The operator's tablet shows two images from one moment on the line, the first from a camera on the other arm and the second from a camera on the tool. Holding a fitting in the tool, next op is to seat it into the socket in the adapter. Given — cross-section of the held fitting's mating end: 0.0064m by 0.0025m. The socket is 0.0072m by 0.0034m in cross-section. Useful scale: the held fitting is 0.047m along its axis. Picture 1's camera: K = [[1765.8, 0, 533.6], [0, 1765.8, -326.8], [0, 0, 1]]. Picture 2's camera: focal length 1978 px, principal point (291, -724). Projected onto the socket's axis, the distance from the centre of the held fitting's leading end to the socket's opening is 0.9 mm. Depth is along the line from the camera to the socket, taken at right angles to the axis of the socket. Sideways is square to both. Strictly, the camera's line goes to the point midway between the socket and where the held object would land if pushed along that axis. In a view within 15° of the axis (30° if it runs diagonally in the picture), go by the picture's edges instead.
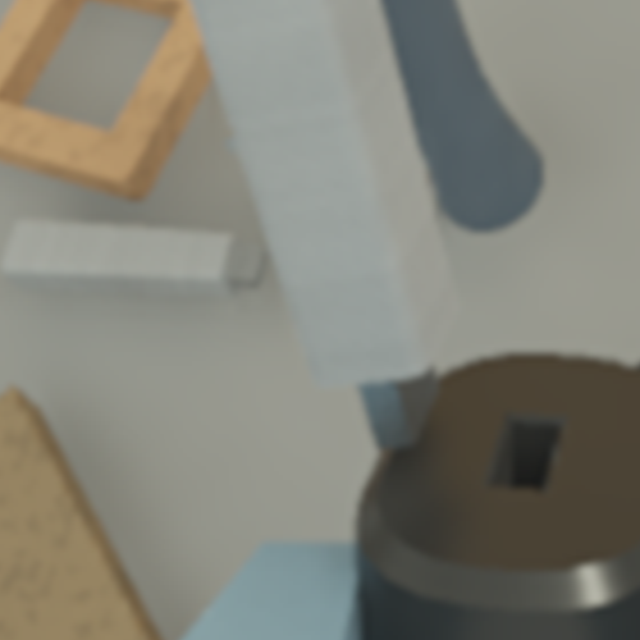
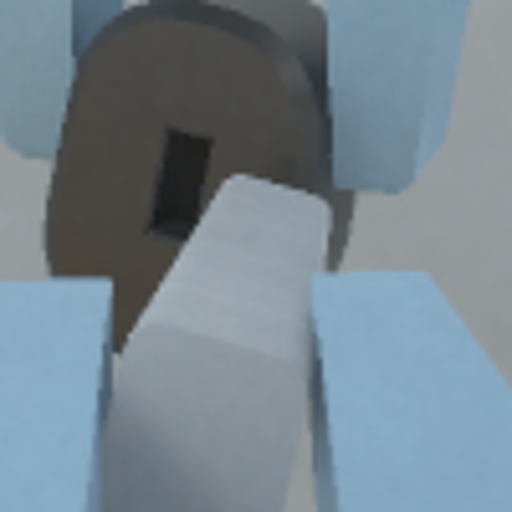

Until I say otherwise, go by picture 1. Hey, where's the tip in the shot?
(409, 418)
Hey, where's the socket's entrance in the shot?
(526, 450)
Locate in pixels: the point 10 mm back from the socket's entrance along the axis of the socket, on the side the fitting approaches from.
(521, 300)
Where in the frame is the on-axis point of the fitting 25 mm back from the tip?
(303, 54)
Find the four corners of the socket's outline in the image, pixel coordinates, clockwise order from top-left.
(510, 415), (562, 419), (543, 487), (488, 482)
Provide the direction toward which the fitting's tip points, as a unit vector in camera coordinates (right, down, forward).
[0.25, 0.96, 0.14]
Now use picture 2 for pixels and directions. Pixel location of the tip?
(270, 233)
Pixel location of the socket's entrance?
(179, 186)
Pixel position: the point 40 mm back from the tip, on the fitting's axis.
(212, 405)
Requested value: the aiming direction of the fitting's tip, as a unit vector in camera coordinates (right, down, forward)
[0.07, 0.24, 0.97]
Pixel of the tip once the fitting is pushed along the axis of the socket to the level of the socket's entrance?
(274, 230)
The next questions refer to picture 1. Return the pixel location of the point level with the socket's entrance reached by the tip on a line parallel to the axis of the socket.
(409, 431)
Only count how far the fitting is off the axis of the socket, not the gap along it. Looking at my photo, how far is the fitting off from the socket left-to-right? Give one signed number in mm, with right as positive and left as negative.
-7.3 mm
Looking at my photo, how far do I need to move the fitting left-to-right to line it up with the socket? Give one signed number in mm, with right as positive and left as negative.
+7.3 mm
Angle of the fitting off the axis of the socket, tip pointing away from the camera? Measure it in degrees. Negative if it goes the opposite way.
-1
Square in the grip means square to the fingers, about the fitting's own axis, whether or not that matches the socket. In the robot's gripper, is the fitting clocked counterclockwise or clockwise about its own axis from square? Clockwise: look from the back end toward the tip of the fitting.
Clockwise
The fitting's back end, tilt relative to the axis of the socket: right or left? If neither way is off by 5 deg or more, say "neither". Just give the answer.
Left
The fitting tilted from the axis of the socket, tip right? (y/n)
Yes
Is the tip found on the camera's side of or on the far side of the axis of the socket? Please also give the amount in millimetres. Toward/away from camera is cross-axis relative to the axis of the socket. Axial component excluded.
Far side, 2.8 mm
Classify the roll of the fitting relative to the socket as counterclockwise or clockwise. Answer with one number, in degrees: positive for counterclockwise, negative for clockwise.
-3
